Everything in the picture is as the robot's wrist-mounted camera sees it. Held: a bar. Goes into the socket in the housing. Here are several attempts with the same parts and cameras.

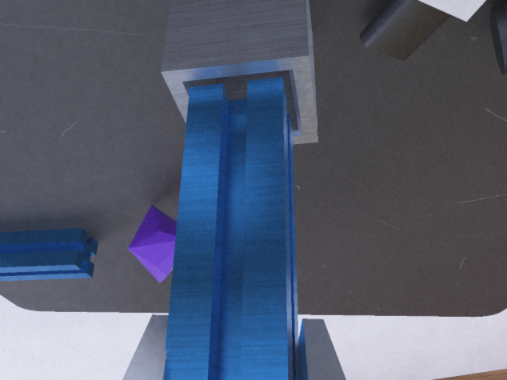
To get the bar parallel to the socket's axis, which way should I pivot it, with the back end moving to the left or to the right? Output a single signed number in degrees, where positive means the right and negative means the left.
0

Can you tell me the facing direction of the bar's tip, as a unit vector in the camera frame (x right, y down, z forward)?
[0.02, -0.88, 0.47]

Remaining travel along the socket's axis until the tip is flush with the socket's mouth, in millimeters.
0 mm

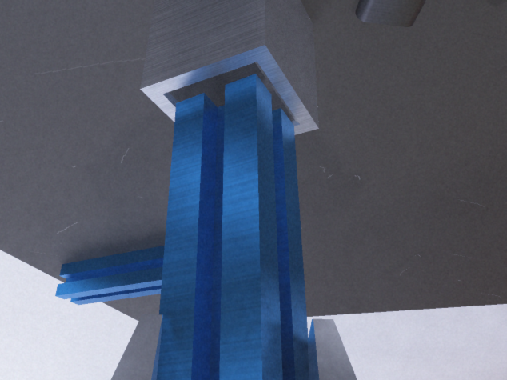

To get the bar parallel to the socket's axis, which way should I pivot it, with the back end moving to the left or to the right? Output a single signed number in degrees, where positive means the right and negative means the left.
-2

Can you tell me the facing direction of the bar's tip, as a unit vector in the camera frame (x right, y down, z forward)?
[-0.01, -0.87, 0.50]

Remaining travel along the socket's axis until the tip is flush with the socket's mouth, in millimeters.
2 mm

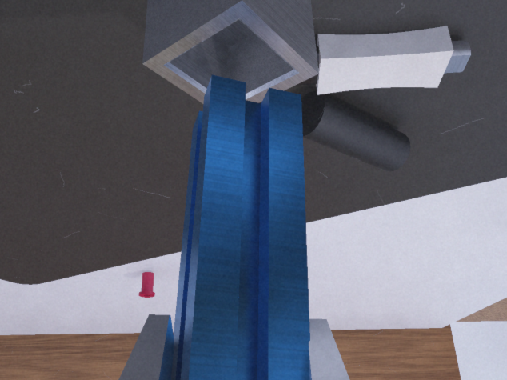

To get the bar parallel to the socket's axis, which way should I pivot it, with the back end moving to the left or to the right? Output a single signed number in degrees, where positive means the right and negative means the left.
3

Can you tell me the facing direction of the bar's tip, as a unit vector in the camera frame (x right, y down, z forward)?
[0.02, -0.87, 0.49]

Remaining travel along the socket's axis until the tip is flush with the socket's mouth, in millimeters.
14 mm

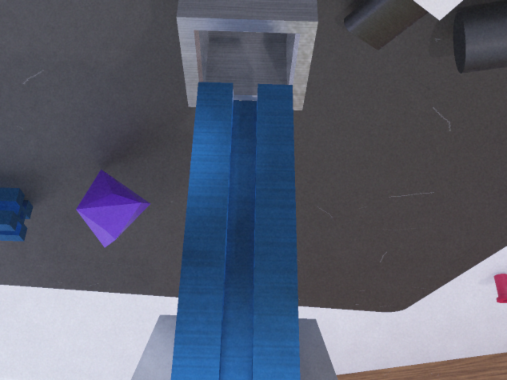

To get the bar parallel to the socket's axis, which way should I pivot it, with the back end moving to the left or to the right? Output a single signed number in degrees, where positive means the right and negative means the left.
0

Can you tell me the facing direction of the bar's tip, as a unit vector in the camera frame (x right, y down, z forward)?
[0.02, -0.87, 0.49]

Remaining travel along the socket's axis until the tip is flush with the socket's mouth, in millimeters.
13 mm

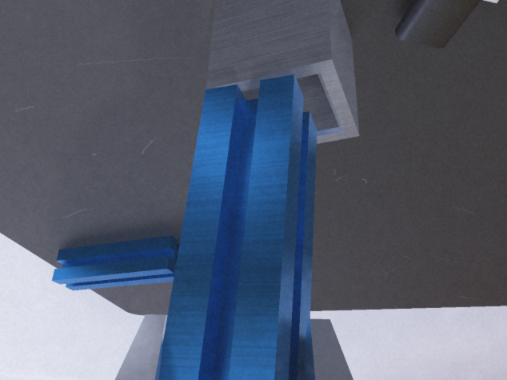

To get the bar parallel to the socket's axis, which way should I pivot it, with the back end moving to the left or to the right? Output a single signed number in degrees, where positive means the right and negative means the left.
3

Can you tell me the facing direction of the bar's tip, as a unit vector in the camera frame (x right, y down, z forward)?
[0.09, -0.88, 0.46]

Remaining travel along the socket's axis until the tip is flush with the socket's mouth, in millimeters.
8 mm
